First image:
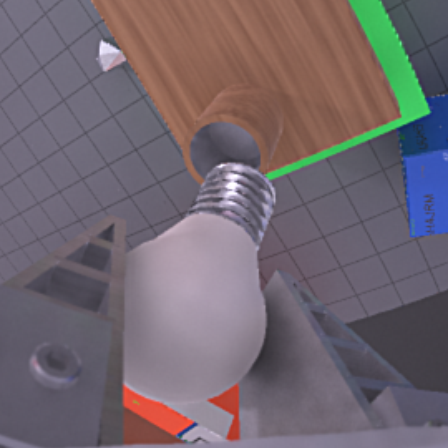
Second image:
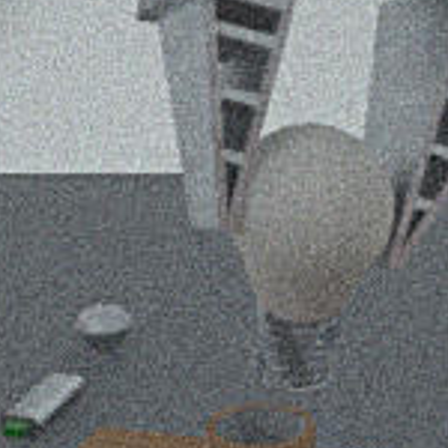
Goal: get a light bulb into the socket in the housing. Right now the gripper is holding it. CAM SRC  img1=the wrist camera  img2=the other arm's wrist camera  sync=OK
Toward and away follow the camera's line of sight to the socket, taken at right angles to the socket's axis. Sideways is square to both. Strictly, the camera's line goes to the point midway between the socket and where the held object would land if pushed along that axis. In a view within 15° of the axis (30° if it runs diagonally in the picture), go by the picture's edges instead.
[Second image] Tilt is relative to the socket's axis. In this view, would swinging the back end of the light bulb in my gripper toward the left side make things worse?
No
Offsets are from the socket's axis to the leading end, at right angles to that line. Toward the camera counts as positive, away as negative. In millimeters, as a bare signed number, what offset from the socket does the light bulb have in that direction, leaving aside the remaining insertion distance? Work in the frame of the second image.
-2.9
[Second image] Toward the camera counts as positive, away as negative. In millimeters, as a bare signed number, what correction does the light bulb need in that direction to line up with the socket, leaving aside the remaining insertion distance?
2.9
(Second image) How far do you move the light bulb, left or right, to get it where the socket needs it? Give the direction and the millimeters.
6.7 mm left
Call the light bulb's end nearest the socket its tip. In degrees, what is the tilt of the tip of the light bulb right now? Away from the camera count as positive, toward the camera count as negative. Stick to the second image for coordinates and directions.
+12.1°
